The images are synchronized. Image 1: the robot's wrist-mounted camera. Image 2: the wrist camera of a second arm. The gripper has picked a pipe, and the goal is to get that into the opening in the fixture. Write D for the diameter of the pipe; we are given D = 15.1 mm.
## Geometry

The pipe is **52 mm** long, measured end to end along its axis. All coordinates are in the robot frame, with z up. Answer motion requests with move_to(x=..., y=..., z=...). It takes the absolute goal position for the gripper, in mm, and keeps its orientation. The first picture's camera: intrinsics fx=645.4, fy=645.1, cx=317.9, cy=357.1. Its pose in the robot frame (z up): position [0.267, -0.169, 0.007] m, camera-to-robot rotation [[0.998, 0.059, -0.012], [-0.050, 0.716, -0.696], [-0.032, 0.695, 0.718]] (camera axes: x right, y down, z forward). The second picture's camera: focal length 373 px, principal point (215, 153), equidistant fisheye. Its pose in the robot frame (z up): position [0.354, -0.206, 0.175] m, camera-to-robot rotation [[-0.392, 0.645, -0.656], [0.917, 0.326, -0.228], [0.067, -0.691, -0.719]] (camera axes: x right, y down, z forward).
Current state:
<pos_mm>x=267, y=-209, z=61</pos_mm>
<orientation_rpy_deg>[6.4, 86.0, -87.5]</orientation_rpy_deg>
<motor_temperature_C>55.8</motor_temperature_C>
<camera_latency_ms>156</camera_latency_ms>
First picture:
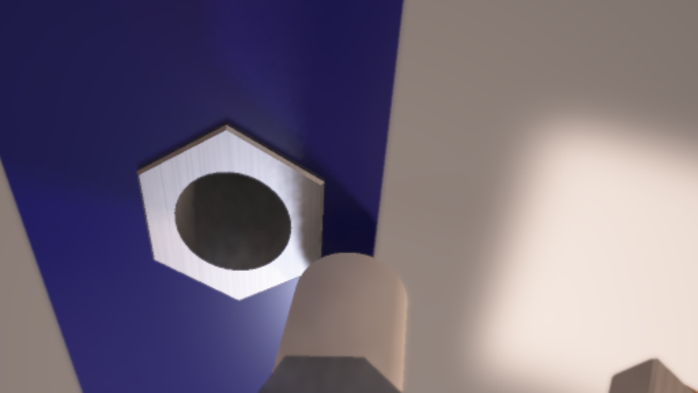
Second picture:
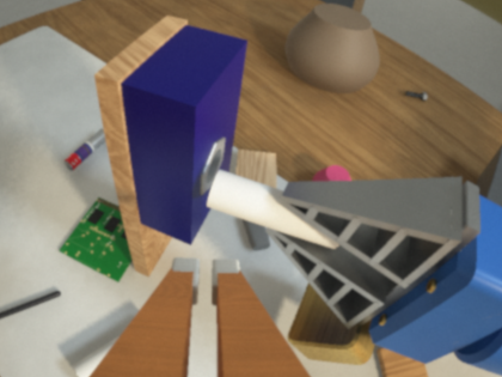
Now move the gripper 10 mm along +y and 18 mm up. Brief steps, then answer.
Now at x=267, y=-209, z=61
Move by x=0, y=10, z=18
x: 267 + 0 = 267
y: -209 + 10 = -199
z: 61 + 18 = 79
Answer: move_to(x=267, y=-199, z=79)
